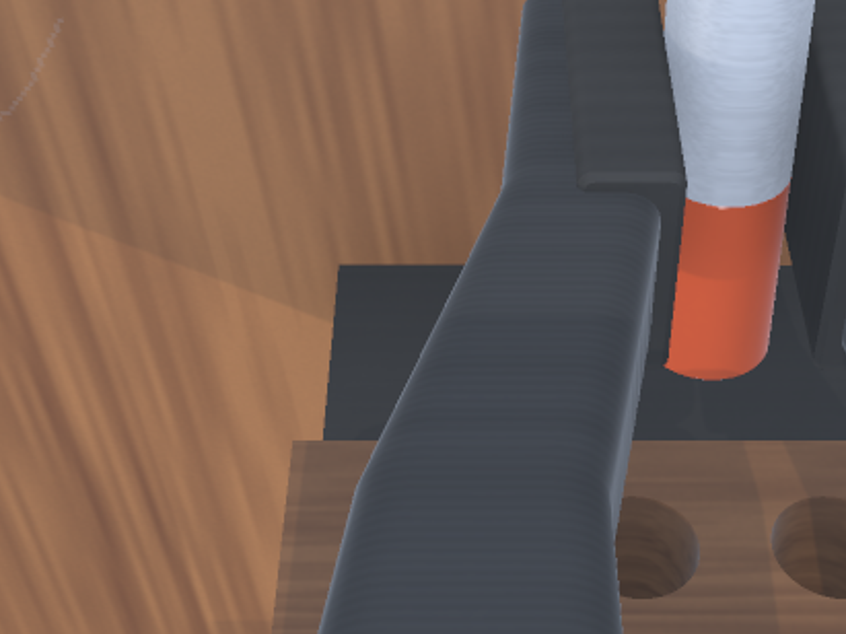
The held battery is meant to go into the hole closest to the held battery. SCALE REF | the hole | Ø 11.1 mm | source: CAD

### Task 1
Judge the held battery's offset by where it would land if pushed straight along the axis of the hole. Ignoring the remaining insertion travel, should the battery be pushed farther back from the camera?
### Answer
No.
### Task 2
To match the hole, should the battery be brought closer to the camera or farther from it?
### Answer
Closer
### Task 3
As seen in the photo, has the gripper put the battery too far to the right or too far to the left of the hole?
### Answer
It has put it too far to the right.
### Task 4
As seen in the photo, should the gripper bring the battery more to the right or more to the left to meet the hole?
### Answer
It should bring it more to the left.
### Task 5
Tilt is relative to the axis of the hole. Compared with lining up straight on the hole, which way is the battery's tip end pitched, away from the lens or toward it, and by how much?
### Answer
Toward the lens, 3°
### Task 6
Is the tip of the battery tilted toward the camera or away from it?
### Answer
toward
